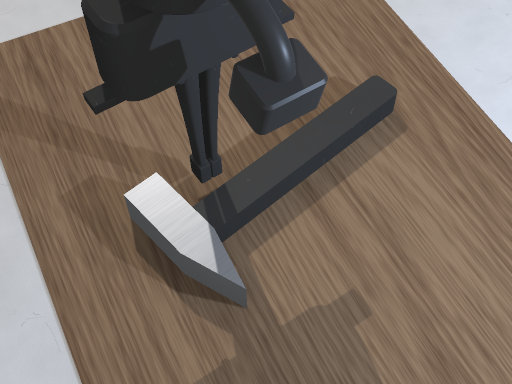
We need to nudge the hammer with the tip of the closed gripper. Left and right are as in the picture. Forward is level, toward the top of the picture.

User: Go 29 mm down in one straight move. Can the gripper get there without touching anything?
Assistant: No
